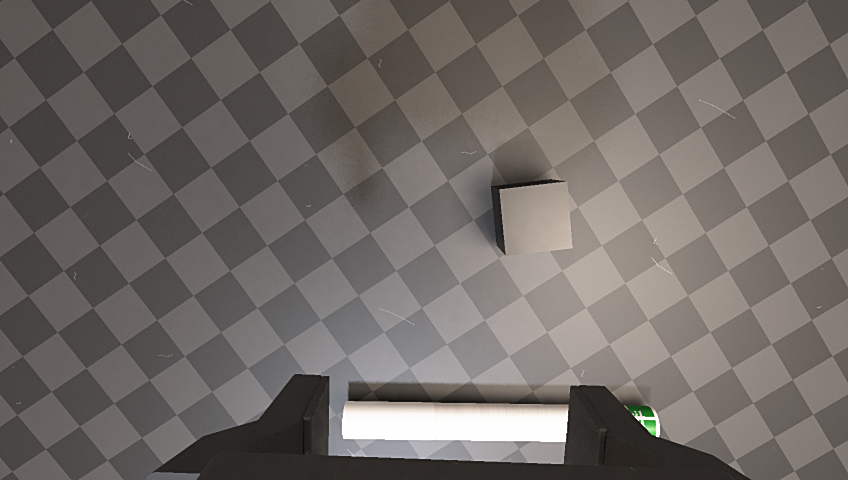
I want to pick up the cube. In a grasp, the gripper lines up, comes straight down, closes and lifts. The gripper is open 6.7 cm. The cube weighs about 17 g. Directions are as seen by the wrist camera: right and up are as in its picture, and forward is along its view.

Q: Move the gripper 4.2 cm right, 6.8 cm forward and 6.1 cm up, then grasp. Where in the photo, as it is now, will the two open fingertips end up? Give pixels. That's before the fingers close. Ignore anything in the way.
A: (461, 213) and (624, 219)

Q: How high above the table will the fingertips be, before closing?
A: 1.8 cm

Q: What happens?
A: It's held firmly, and lifts cleanly.
